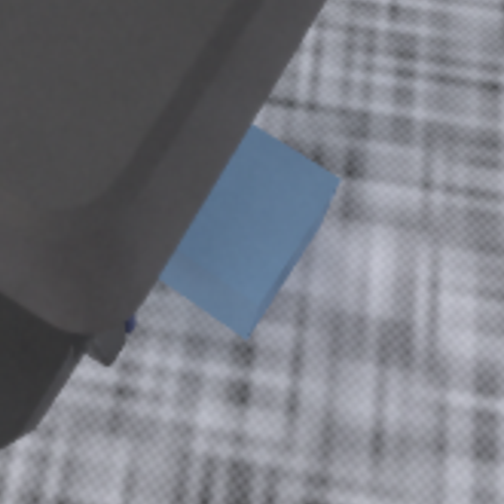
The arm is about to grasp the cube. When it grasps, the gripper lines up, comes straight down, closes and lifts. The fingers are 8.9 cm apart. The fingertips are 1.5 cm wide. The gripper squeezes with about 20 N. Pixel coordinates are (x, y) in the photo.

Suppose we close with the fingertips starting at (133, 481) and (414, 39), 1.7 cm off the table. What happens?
It's held firmly, and lifts cleanly.
